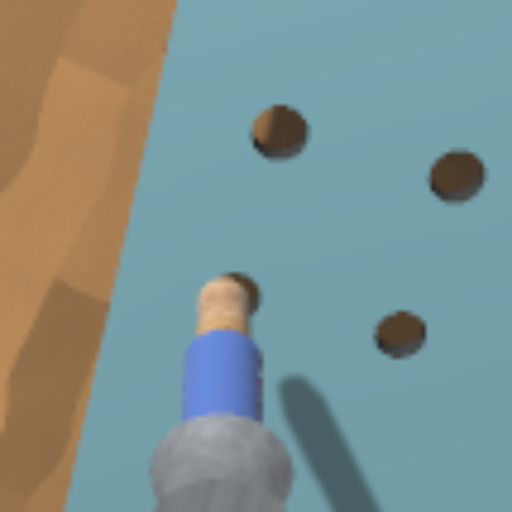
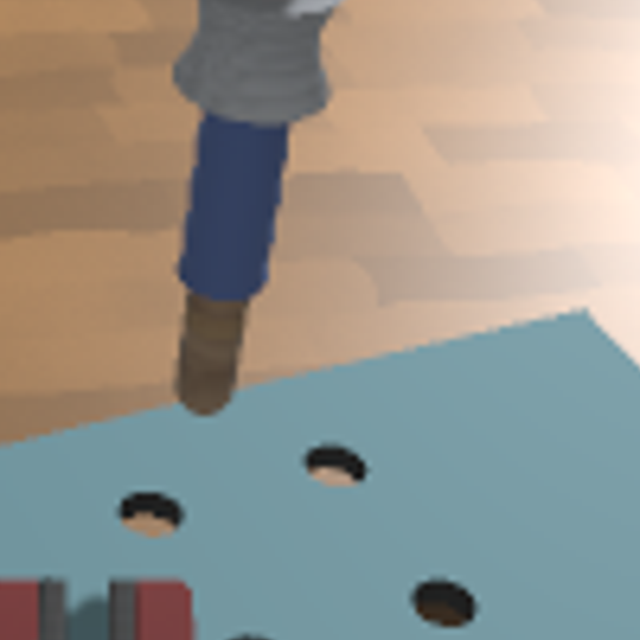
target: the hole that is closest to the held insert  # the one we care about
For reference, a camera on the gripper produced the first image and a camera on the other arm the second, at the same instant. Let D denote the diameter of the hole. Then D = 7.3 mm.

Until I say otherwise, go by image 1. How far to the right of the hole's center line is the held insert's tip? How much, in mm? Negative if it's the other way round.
-1
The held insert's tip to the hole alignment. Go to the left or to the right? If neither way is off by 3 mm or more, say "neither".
neither
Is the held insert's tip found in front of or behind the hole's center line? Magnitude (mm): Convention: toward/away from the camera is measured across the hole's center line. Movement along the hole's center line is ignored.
In front, 7 mm
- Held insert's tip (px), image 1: (224, 294)
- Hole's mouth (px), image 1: (234, 297)
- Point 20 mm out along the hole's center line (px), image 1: (234, 373)
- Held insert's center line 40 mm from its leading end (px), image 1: (221, 471)
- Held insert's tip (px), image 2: (201, 402)
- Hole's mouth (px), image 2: (151, 513)
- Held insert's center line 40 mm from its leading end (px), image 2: (250, 86)
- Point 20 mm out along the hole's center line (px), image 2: (171, 372)
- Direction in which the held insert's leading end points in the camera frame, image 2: [-0.09, 0.71, 0.70]
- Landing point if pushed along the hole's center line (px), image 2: (189, 484)
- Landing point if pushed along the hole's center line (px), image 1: (224, 251)
